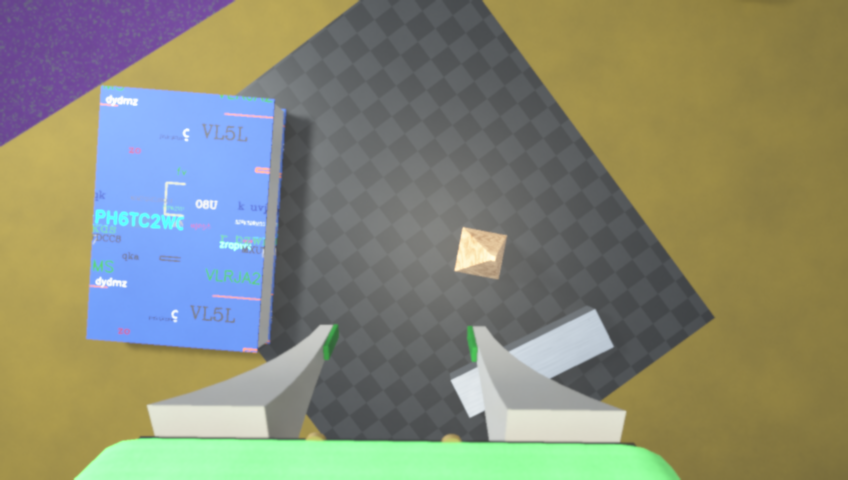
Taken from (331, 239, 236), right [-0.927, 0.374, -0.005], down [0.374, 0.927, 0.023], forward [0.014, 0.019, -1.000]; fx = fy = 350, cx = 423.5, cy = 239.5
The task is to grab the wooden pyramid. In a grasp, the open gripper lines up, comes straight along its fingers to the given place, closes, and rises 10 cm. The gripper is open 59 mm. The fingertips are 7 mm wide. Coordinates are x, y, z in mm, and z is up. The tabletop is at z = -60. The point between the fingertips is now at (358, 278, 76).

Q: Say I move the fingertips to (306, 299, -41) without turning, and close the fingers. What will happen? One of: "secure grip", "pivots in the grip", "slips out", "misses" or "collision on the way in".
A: misses
